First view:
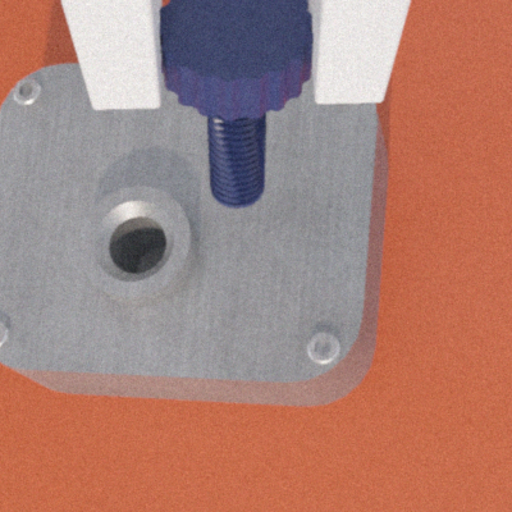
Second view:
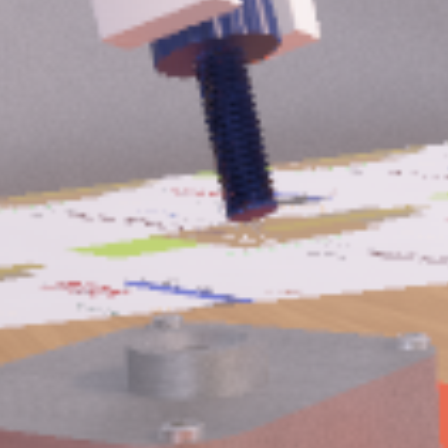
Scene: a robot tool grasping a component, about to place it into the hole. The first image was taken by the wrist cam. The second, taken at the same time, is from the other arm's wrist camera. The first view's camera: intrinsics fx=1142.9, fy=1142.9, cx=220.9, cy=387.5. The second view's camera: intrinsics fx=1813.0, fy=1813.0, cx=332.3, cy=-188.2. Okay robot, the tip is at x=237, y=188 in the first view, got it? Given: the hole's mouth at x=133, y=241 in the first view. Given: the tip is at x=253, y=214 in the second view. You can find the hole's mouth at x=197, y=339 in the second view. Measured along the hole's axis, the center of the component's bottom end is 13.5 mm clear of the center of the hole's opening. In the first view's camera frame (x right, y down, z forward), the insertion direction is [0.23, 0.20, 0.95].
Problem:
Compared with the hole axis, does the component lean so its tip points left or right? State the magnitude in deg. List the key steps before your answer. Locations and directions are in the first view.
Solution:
Tip at x=237, y=188
30 mm back along its center line: x=235, y=26
If it were straight, that would be at x=182, y=96
The difference has a component of 48.6 px right
At about 8.18 px/mm, that's 48.6 / 8.18 = 5.9 mm
Its tail end leans asin(5.9 / 30) = 11° that way, so its tip points left
Answer: 11 deg left
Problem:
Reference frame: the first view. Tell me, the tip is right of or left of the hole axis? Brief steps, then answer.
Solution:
Tip at x=237, y=188, hole at x=133, y=241
Gap along the axis ≈ 13.5 mm
Pushed straight in, it lands at x=256, y=220
Its miss has a component of 122.5 px right
Scale that way ≈ 6.21 px/mm
Offset = 122.5 / 6.21 = 19.7 mm
Answer: Right
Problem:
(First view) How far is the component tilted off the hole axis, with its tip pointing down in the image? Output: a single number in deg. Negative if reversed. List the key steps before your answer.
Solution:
Tip at x=237, y=188
30 mm back along its center line: x=235, y=26
If it were straight, that would be at x=182, y=96
The difference has a component of 72.7 px up in the image
At about 7.7 px/mm, that's 72.7 / 7.7 = 9.4 mm
Its tail end leans asin(9.4 / 30) = 18° that way, so its tip points down in the image
Answer: +18
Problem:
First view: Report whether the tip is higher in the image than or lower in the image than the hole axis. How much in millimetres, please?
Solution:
1.8 mm higher
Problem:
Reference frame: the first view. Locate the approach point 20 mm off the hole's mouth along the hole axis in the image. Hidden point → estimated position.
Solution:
x=91, y=195
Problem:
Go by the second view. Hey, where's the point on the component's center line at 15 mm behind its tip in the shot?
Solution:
x=231, y=114
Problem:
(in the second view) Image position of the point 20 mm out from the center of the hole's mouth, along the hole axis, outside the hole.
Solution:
x=192, y=185
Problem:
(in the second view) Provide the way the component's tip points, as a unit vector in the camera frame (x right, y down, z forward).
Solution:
[0.23, 0.89, -0.40]
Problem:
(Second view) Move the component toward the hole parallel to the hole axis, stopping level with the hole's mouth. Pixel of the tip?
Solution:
x=256, y=312
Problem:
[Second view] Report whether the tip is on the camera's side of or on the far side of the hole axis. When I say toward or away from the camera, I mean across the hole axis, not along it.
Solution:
Far side
